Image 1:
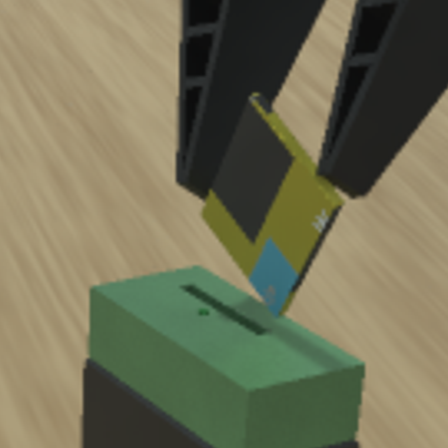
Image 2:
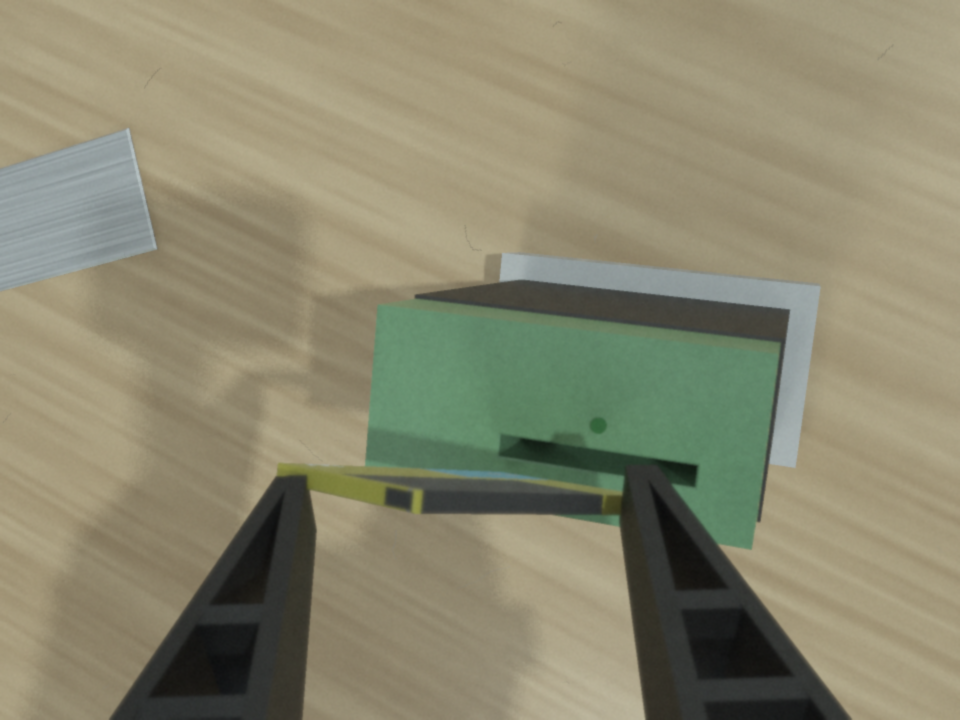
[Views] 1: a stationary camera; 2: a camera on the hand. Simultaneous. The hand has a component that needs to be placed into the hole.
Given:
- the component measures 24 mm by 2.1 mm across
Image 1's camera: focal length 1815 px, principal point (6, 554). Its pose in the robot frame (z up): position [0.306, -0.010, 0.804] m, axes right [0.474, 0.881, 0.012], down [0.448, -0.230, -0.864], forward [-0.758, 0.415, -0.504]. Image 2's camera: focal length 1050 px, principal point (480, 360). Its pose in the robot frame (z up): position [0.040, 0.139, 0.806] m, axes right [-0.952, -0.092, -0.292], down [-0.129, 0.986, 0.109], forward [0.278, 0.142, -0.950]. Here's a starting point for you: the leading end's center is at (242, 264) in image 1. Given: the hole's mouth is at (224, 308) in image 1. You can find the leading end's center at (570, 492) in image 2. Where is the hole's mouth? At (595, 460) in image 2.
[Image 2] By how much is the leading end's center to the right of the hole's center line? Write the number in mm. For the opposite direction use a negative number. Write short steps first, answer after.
Leading end at (570, 492), hole at (595, 460)
Gap along the axis ≈ 8.3 mm
Pushed straight in, it lands at (584, 476)
Its miss has a component of 10.5 px to the left
Scale that way ≈ 8.02 px/mm
Offset = 10.5 / 8.02 = 1.3 mm
Answer: -1.3
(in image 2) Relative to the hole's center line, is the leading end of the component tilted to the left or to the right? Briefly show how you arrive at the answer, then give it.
Leading end at (570, 492)
30 mm back along its center line: (356, 486)
If it were straight, that would be at (499, 569)
The difference has a component of 162.1 px to the left
At about 10.13 px/mm, that's 162.1 / 10.13 = 16.0 mm
Its tail end leans asin(16.0 / 30) = 32° that way, so its leading end points to the right
Answer: right
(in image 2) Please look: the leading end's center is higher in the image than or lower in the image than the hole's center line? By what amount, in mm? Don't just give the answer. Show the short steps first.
Leading end at (570, 492), hole at (595, 460)
Gap along the axis ≈ 8.3 mm
Pushed straight in, it lands at (584, 476)
Its miss has a component of 16.8 px toward the bottom of the picture
Scale that way ≈ 7.96 px/mm
Offset = 16.8 / 7.96 = 2.1 mm
Answer: lower, 2.1 mm
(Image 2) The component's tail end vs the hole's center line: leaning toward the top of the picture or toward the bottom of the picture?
up
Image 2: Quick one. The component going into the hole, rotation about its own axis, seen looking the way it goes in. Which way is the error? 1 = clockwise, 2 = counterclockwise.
2
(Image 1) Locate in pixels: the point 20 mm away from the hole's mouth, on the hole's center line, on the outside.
(232, 200)
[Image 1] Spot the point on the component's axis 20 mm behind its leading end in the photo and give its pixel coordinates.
(275, 194)
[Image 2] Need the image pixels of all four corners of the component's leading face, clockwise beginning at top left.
(501, 472), (651, 496), (649, 515), (500, 489)
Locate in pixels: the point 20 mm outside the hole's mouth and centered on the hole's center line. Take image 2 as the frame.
(559, 498)
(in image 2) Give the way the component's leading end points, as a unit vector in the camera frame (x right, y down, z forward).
[0.75, 0.10, 0.65]
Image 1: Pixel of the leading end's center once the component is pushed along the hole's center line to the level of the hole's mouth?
(238, 308)
